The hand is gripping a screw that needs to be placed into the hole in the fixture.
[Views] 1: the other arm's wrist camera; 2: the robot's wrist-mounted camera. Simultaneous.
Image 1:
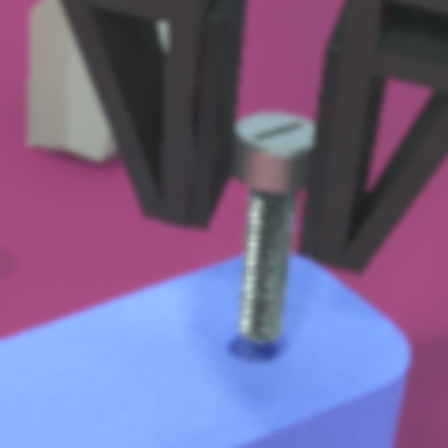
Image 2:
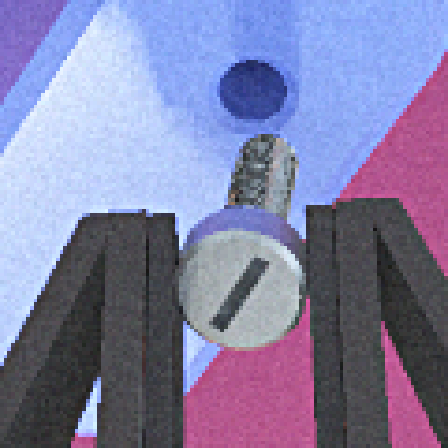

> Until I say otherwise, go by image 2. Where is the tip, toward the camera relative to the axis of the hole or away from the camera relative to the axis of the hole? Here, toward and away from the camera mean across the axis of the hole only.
away

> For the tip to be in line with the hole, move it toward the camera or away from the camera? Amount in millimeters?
toward, 2.8 mm

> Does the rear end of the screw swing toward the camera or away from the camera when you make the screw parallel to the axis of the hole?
away

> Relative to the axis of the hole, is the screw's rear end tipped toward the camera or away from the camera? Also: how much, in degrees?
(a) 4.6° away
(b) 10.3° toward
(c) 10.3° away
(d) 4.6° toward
d

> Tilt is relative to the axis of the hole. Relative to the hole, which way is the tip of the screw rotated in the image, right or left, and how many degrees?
Right, 3.5 degrees

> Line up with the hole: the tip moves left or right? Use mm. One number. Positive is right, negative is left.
-1.2

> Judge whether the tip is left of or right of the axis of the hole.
right

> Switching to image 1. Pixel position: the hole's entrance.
[254, 342]

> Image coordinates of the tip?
[259, 331]

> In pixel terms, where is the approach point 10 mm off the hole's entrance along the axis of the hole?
[267, 247]

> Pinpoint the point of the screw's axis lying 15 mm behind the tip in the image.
[274, 172]

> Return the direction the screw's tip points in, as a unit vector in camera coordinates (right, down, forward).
[-0.05, 0.86, 0.50]

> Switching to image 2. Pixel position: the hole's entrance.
[252, 96]

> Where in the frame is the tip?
[267, 161]

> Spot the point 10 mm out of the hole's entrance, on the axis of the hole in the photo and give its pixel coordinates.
[246, 171]

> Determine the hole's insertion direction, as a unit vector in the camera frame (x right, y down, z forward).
[0.02, -0.53, 0.85]

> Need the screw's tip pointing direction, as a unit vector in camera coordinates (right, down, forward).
[0.07, -0.45, 0.89]

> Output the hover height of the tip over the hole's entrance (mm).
3.4 mm

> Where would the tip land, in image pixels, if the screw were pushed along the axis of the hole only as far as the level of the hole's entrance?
[268, 136]

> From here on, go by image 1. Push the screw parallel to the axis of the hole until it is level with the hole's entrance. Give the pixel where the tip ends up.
[255, 363]

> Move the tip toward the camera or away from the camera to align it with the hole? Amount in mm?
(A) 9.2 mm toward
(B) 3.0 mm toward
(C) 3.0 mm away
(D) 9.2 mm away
C

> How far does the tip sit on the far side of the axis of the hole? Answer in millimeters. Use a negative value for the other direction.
-3.0
